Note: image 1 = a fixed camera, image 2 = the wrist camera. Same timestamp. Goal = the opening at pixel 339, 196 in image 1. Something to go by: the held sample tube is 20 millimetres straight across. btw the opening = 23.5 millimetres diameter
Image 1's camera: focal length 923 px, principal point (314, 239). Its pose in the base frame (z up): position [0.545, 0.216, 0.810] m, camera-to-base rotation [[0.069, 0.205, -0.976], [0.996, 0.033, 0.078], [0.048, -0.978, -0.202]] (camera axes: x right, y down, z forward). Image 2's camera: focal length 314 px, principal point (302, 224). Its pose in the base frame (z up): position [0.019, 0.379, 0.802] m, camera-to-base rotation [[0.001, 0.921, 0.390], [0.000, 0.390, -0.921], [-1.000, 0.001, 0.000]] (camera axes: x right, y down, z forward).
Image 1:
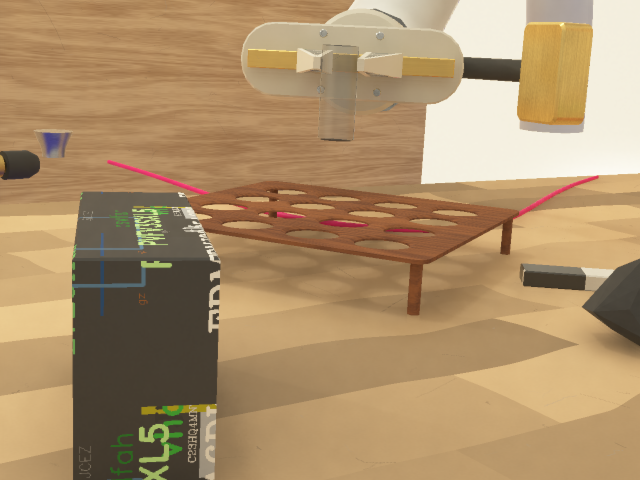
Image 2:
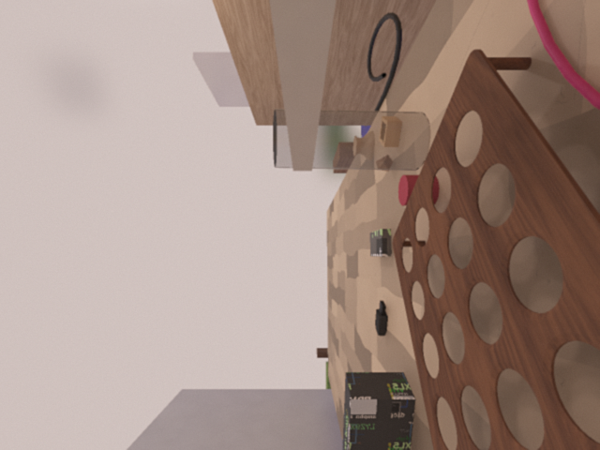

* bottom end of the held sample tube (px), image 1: (335, 140)
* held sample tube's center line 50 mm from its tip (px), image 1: (340, 47)
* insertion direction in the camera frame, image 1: [-0.05, 0.98, 0.20]
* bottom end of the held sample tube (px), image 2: (420, 142)
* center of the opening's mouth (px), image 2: (491, 195)
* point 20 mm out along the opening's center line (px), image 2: (437, 195)
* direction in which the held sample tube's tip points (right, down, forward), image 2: [1.00, 0.02, 0.01]
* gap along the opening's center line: 29 mm
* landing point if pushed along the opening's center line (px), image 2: (501, 141)
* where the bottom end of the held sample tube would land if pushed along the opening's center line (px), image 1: (332, 191)
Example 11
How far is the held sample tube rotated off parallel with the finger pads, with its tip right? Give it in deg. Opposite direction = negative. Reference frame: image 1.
0.0
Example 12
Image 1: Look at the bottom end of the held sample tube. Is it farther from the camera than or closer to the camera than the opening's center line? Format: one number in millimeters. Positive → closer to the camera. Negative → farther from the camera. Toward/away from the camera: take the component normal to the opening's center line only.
-19
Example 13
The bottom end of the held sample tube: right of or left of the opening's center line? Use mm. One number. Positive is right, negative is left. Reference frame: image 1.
-4
